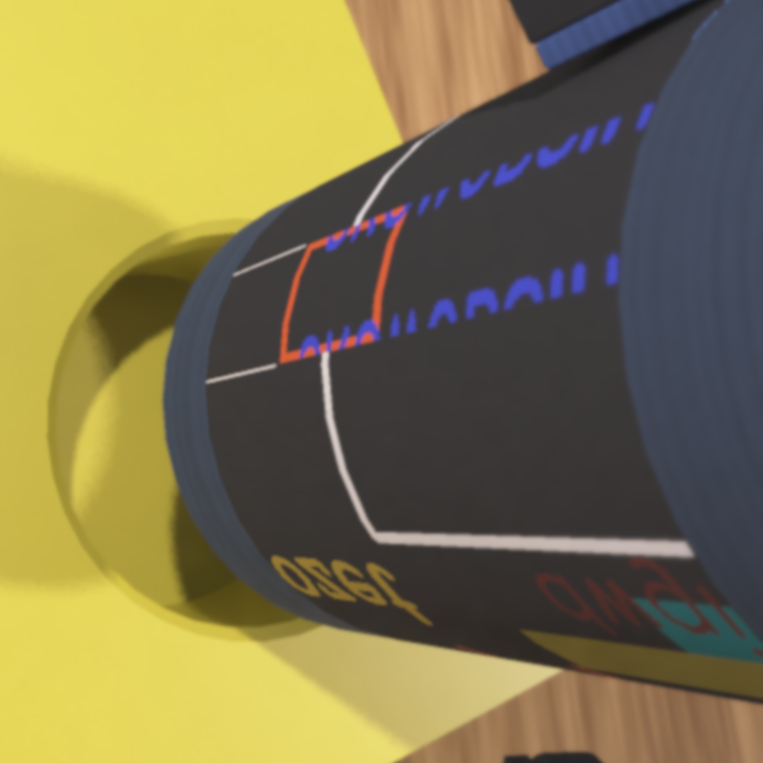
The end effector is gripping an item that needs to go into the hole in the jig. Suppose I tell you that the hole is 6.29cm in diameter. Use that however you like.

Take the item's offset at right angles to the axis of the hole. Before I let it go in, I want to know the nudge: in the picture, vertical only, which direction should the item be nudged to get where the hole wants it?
Down
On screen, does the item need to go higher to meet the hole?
No
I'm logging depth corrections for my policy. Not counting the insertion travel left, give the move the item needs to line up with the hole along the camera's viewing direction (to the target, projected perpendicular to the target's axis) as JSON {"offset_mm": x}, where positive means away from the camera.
{"offset_mm": -2.9}
